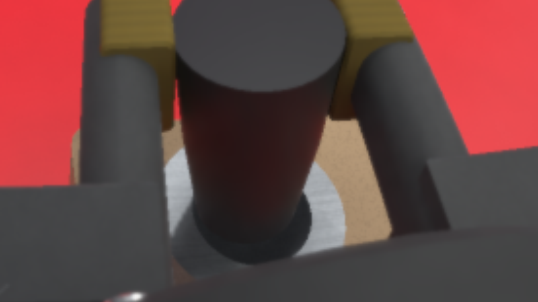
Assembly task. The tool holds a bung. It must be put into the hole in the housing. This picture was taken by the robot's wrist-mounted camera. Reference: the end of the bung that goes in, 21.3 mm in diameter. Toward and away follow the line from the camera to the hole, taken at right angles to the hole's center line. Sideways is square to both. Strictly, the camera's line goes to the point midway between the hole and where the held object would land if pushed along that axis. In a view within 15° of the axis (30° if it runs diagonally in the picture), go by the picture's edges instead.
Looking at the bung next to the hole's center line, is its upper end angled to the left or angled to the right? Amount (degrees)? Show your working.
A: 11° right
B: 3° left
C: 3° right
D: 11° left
Tip at (246, 199)
30 mm back along its center line: (254, 84)
If it were straight, that would be at (298, 90)
The difference has a component of 41.3 px to the left
At about 7.09 px/mm, that's 41.3 / 7.09 = 5.8 mm
Its upper end leans asin(5.8 / 30) = 11° that way, so its tip points to the right
=> D
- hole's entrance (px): (253, 210)
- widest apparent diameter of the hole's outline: 123 px
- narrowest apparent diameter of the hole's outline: 103 px
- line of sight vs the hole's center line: 34°
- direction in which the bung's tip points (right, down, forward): [0.04, 0.72, 0.69]
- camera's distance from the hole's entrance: 11.7 cm
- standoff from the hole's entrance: 2.3 mm
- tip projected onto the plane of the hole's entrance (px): (242, 206)
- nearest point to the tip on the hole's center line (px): (256, 203)
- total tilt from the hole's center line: 12°
